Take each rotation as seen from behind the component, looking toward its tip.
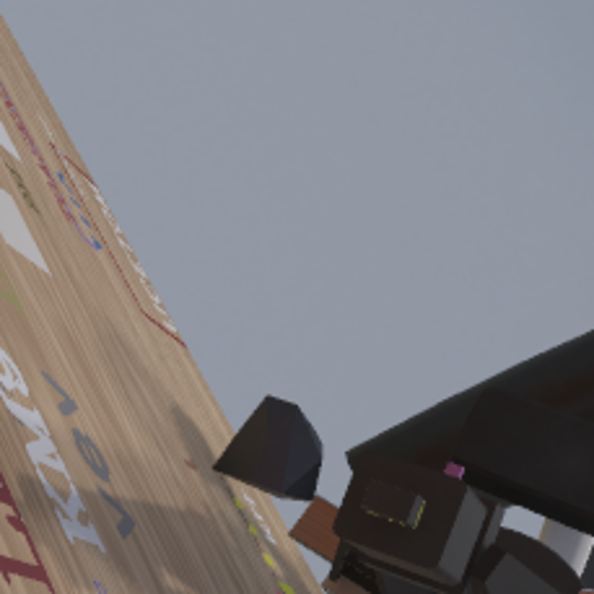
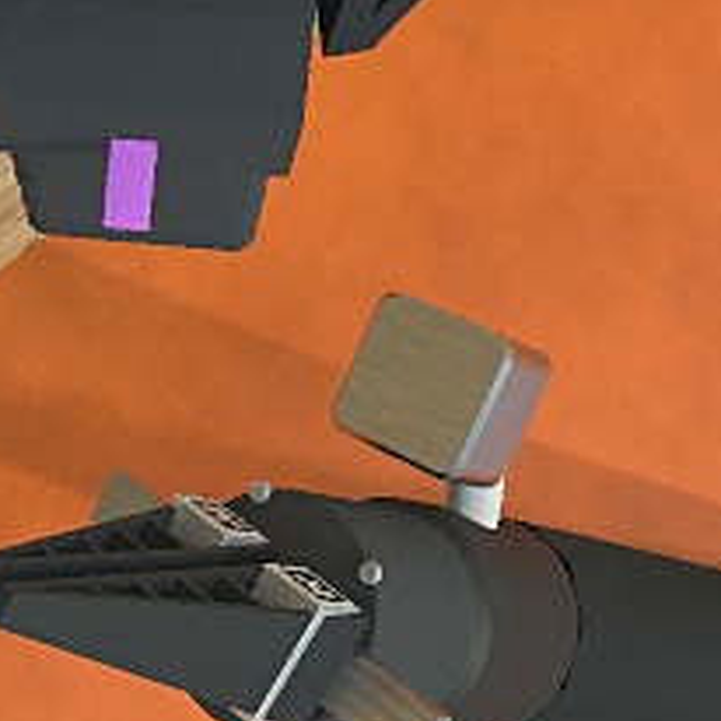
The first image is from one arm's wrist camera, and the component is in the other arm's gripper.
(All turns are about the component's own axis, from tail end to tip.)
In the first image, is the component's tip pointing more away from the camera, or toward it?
toward

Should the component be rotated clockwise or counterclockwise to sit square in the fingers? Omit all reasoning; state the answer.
counterclockwise

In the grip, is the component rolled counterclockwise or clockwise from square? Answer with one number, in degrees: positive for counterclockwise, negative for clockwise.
-13
